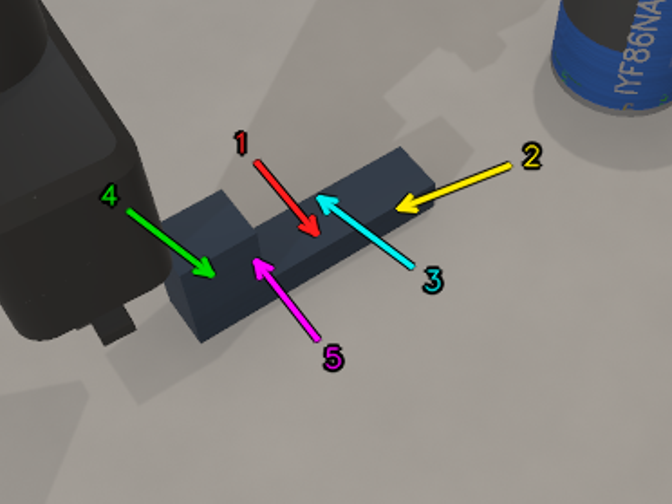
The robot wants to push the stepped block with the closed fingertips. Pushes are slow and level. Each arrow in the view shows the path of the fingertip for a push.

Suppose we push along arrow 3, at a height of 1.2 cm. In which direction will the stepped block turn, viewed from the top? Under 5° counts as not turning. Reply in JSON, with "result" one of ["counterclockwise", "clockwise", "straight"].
{"result": "counterclockwise"}
